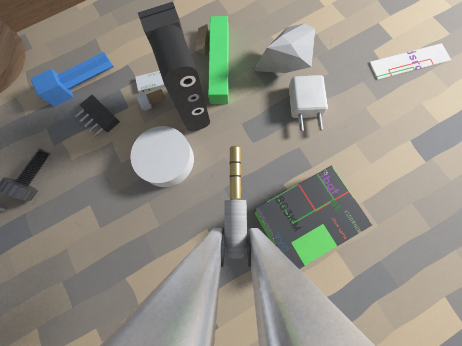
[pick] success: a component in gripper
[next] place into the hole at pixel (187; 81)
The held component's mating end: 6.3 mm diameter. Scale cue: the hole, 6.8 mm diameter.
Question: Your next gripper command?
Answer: Tilt the component's back end 20° right and 3° to the near side, pivoting on its tip. Shift the component 13 mm left and 24 mm to the far side. Then slide it straight in.
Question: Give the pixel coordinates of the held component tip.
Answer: (235, 146)
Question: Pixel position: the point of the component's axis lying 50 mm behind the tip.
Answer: (235, 238)
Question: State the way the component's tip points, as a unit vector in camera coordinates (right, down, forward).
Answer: [0.00, -0.99, 0.17]
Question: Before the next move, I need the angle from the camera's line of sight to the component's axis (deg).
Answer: 74°
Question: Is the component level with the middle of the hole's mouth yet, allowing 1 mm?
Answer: No
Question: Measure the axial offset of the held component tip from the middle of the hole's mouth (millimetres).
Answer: 67 mm
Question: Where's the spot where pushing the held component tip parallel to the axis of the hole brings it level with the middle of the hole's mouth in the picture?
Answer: (198, 51)
